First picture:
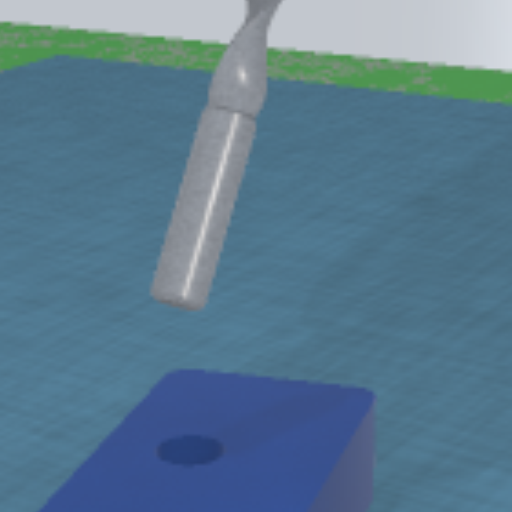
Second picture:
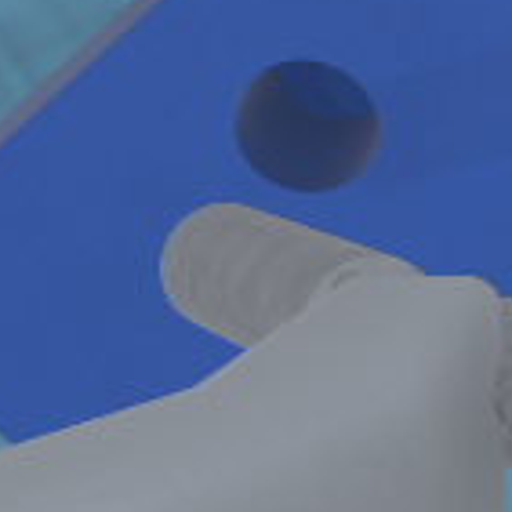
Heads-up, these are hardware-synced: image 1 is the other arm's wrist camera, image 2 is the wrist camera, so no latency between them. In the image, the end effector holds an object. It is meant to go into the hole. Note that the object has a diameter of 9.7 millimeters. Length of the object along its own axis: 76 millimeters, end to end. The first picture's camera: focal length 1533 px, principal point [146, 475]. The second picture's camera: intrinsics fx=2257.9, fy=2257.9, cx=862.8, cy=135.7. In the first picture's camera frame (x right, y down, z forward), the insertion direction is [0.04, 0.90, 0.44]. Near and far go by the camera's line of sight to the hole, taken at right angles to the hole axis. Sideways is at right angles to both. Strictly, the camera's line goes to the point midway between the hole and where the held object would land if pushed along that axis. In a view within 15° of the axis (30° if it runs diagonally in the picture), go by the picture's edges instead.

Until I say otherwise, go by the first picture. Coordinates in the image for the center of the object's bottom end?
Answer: [175, 304]
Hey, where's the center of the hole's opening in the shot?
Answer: [190, 450]
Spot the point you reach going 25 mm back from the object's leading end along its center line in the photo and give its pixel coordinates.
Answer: [216, 165]
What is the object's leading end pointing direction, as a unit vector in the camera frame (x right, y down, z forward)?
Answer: [-0.28, 0.96, -0.01]
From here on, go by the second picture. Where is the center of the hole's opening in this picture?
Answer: [306, 126]
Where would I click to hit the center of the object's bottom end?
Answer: [219, 263]
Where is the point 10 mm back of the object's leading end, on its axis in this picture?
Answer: [260, 281]
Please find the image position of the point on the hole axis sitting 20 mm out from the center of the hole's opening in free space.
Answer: [267, 214]
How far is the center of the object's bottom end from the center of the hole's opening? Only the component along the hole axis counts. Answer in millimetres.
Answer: 28.5 mm
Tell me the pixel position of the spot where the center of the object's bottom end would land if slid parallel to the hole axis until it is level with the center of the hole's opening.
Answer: [281, 132]
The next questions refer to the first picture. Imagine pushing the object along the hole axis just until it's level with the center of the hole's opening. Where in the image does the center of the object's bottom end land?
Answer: [180, 454]
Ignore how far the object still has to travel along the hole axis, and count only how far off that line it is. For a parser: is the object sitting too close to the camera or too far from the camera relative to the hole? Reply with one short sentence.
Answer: It is too close to the camera.
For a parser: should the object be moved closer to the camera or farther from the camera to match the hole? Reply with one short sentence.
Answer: It should be moved farther from the camera.
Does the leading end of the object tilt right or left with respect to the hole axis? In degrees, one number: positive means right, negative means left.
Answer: -18
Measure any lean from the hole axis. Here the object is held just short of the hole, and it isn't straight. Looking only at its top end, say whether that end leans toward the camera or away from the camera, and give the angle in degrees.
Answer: Away from the camera, 27°
